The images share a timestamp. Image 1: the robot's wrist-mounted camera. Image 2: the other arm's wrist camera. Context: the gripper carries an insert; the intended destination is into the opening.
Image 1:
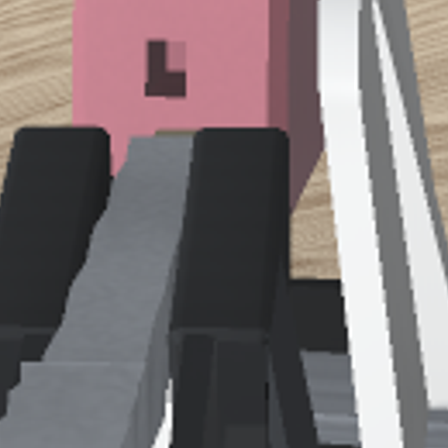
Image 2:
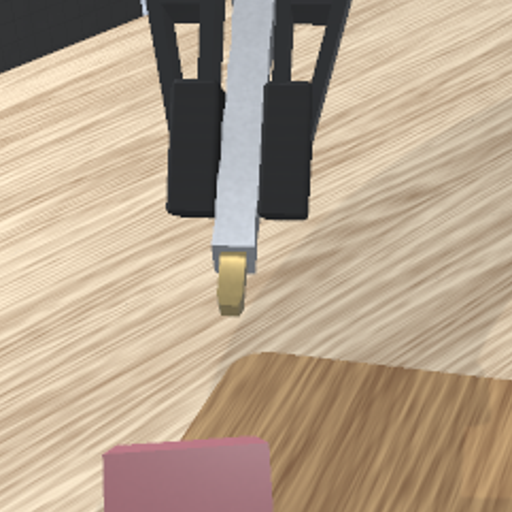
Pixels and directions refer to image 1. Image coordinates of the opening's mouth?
(166, 68)

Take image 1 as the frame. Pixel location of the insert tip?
(179, 154)

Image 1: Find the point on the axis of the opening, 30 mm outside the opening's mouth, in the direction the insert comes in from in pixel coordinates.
(55, 207)

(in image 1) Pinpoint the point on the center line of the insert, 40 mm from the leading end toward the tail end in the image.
(94, 427)

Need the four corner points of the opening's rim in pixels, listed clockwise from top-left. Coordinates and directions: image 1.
(146, 39), (186, 41), (186, 98), (145, 96)

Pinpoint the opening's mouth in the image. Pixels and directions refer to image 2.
(186, 472)

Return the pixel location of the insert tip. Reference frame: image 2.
(229, 310)

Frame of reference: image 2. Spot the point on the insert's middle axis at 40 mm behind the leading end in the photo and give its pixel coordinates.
(253, 29)

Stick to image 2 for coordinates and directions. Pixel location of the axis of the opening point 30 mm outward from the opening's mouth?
(176, 242)

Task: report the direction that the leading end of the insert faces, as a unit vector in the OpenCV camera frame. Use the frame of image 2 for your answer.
[-0.10, 0.96, -0.28]

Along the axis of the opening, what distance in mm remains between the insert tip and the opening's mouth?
20 mm

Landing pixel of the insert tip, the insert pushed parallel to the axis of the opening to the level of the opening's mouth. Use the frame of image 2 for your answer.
(239, 469)

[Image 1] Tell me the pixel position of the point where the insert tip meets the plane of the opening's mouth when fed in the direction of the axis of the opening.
(240, 66)

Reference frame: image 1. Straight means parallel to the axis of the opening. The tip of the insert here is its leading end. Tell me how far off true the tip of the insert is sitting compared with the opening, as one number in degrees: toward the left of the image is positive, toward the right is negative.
8°

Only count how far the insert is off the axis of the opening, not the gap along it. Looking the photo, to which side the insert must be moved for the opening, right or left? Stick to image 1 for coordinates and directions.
Left

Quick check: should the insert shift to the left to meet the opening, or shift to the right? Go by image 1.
It should shift to the left.

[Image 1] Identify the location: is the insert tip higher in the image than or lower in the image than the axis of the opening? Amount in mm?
0 mm

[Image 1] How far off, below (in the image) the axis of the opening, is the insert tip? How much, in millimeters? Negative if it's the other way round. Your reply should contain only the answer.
0
